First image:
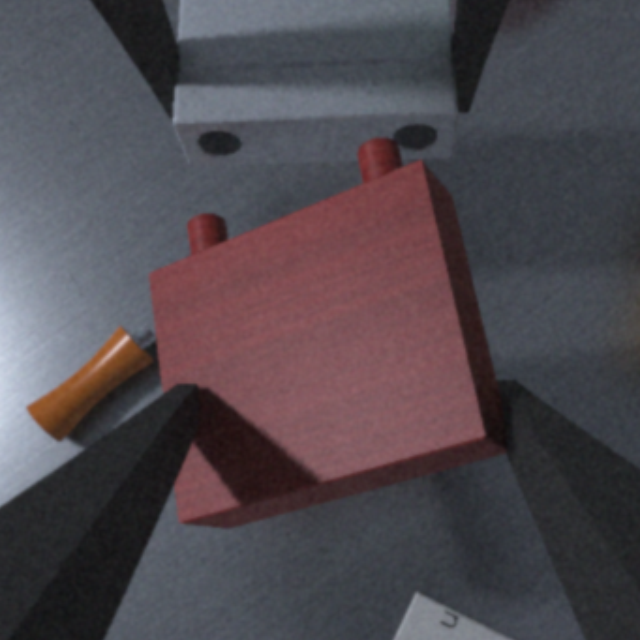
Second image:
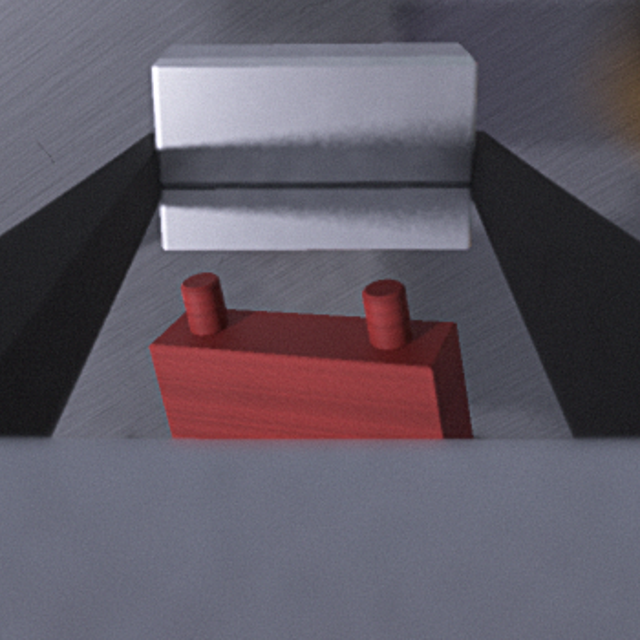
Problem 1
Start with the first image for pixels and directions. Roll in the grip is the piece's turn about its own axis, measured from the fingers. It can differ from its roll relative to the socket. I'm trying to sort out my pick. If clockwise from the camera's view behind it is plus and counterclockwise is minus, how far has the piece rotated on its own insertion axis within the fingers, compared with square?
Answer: -26°
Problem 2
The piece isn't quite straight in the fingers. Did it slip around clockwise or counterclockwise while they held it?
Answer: It slipped around counterclockwise, 26 degrees.
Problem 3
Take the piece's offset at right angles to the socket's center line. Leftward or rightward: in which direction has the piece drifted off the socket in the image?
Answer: Leftward
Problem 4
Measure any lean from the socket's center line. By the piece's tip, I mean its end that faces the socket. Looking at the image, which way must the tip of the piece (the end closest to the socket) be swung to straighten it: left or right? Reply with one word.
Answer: right
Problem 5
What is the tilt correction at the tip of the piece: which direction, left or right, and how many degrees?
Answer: Right, 10°
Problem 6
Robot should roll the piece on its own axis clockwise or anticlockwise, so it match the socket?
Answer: clockwise
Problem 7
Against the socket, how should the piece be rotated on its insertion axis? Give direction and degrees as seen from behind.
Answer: Clockwise 24°
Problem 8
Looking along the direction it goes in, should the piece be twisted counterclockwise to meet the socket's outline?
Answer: No.
